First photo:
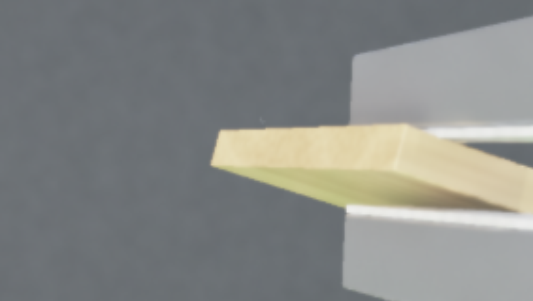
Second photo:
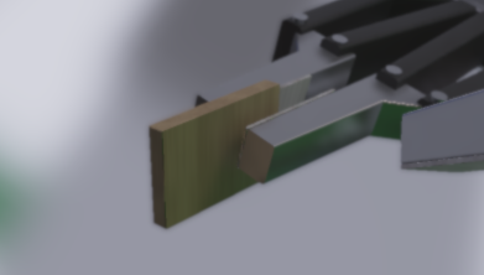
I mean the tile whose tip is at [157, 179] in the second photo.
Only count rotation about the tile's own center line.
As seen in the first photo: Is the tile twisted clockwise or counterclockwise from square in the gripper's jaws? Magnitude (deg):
clockwise, 14 degrees
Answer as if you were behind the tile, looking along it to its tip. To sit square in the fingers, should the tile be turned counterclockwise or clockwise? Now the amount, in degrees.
counterclockwise, 14 degrees
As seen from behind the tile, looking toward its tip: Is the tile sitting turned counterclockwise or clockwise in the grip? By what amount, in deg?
clockwise, 14 degrees
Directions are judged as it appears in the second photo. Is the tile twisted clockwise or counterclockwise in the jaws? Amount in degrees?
counterclockwise, 14 degrees
